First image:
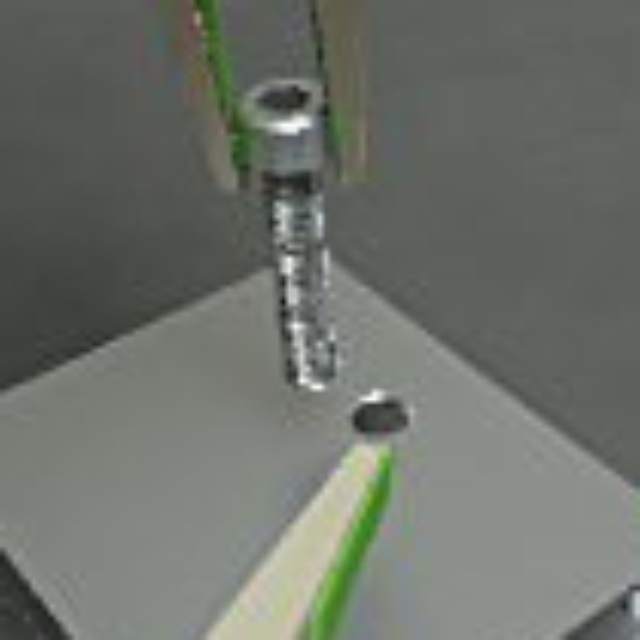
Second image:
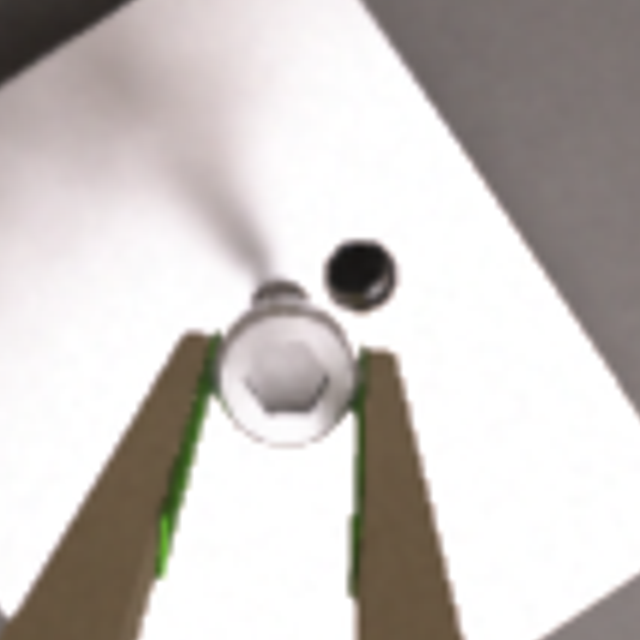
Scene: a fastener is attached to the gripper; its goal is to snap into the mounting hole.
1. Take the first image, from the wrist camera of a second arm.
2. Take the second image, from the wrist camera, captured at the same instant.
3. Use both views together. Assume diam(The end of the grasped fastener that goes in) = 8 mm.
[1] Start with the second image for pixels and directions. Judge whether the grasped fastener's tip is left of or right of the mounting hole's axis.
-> left
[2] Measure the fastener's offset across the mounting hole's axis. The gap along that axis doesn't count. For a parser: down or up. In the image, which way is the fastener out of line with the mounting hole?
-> down
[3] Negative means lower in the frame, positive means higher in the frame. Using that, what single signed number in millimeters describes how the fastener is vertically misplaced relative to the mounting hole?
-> -2.9 mm
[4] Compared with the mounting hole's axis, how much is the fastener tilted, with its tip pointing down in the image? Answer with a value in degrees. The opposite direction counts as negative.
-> 0.0
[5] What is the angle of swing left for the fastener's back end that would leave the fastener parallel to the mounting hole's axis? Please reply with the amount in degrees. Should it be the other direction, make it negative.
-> 0.0
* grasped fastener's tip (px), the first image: (311, 374)
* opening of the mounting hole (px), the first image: (378, 415)
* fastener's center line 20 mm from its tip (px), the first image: (300, 263)
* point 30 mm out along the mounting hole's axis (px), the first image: (367, 255)
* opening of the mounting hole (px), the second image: (360, 275)
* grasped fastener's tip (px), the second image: (282, 312)
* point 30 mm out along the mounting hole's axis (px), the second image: (377, 305)
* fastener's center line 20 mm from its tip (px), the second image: (283, 337)
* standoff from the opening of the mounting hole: 11.6 mm
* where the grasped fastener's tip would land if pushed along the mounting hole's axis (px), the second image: (281, 300)
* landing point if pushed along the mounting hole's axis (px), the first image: (318, 433)
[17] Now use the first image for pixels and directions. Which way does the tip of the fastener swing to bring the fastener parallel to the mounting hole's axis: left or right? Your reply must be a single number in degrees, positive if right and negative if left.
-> 0.0
